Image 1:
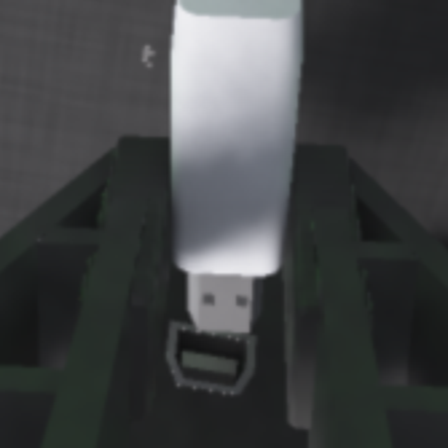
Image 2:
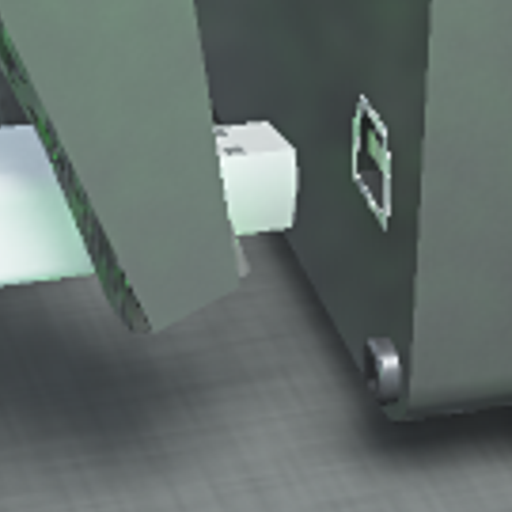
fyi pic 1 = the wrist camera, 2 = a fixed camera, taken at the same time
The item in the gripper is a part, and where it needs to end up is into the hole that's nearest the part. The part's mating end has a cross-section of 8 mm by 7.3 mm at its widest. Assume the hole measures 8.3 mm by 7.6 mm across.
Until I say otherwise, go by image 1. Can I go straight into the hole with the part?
No. Tilt the part's back end 7.9 degrees right and 7.1 degrees away from the camera, pivoting on its tip. Then push it straight in.
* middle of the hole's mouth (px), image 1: (210, 358)
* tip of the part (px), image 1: (224, 307)
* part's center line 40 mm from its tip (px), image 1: (237, 34)
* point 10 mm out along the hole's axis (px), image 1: (227, 298)
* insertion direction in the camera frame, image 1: [-0.17, 0.72, 0.68]
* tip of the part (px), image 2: (278, 171)
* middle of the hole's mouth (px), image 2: (371, 158)
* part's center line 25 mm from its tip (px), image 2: (21, 203)
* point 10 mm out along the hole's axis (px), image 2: (264, 172)
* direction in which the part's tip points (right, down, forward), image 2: [0.95, -0.14, 0.28]
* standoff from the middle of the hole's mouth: 8.7 mm
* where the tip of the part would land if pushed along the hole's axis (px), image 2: (371, 158)
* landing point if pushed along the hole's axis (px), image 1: (210, 358)
